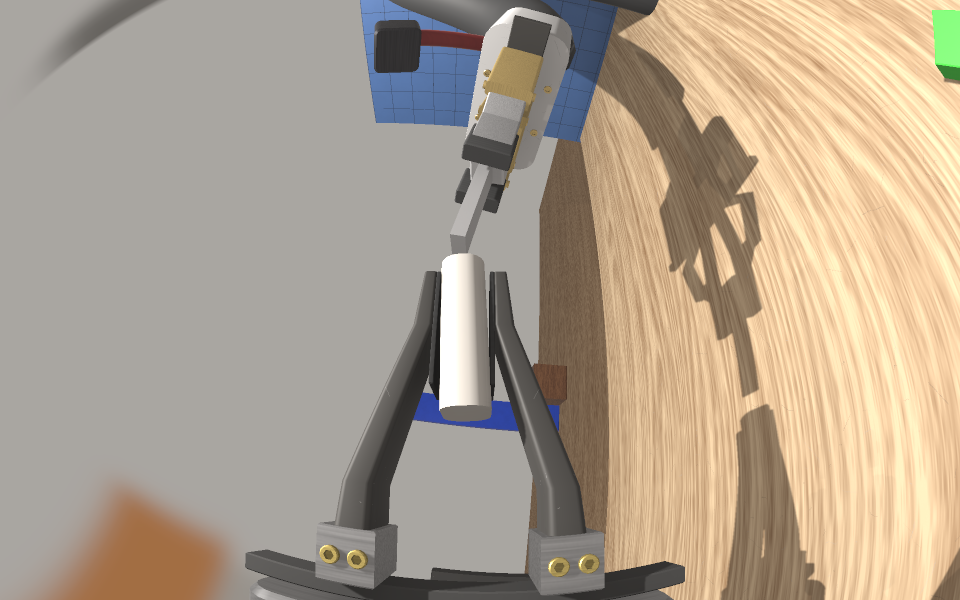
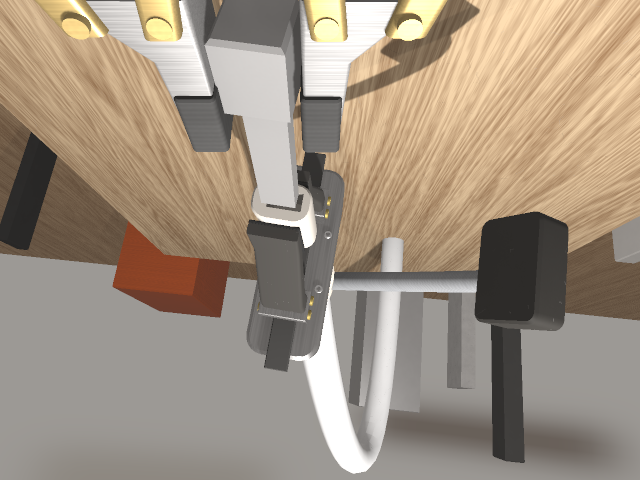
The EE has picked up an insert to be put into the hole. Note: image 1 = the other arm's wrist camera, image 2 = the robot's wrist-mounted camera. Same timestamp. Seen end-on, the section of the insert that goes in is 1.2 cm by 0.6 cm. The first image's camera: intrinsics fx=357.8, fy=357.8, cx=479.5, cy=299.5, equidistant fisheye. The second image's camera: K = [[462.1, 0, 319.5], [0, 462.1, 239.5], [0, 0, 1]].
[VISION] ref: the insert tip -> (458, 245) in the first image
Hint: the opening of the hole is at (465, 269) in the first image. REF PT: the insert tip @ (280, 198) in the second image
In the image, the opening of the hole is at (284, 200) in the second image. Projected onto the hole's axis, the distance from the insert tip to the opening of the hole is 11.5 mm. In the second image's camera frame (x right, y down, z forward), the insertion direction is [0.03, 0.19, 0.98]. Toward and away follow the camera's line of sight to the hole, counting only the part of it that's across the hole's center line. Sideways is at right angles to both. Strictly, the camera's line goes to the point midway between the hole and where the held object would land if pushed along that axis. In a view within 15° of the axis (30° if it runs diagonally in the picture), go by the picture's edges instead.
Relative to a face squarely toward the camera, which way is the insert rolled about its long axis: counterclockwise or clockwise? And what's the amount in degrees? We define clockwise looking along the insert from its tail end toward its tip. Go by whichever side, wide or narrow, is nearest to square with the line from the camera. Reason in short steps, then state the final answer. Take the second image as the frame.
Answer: Across its tip, its midline runs from (263, 195) to (297, 200)
Square to the camera, that would run from (262, 200) to (297, 195)
So it's rolled about 20° clockwise
Answer: 20° clockwise
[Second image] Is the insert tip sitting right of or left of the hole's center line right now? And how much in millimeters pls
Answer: 1.3 mm left
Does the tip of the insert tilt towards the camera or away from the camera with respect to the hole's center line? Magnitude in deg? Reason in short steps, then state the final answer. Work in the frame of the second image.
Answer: If it were straight, the insert would be seen about 17° from end-on
It's seen about 32° from end-on
Its tail end leans 32 - 17 = 15° away from the camera, so its tip points towards the camera
Answer: 15° towards
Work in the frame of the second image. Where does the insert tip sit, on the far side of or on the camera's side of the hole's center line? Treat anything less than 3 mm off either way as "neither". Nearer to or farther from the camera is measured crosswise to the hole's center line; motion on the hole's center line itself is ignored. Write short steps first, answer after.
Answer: The second image: tip at (280, 198), hole at (284, 200)
The first image: tip at (458, 245), hole at (465, 269)
Let g be the gap along the axis, d the offset away from the second image's camera, and s the offset to the right in the second image
s ≈ -1.3 mm
In the second image it looks 1.3 mm out along the axis: 0.29 g + 0.96 d + 0.01 s = 1.3
In the first image it looks 9.2 mm out along the axis: 0.81 g - 0.28 d + 0.51 s = 9.2
Solving: g = 11.5 mm, d = -2.1 mm
Answer: neither
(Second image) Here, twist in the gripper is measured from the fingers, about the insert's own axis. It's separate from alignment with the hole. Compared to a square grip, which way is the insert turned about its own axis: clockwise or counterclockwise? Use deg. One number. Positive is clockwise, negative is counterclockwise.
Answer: +10
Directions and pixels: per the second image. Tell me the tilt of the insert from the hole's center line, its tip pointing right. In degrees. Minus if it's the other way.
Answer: -7
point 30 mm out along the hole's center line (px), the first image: (464, 211)
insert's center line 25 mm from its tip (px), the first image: (474, 203)
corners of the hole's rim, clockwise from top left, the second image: (269, 188), (303, 193), (300, 212), (265, 206)
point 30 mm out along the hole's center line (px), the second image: (275, 173)
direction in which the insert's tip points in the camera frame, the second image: [0.00, 0.45, 0.90]
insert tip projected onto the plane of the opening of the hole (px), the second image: (283, 206)
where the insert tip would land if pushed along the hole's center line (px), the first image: (458, 269)
